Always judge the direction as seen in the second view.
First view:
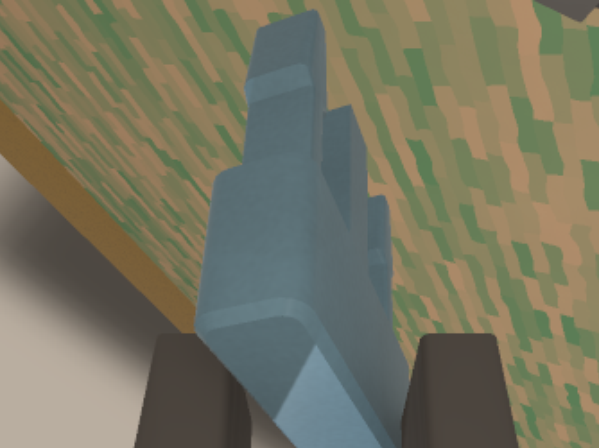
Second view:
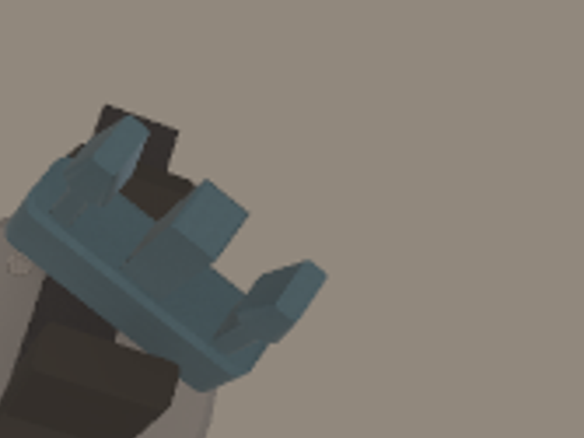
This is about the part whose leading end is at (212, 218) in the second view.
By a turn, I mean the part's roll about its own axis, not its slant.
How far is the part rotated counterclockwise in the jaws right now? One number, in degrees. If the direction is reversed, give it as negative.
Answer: -19.5
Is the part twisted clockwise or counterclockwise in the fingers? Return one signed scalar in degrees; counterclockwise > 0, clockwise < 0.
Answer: -19.5
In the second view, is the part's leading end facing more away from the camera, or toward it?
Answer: toward
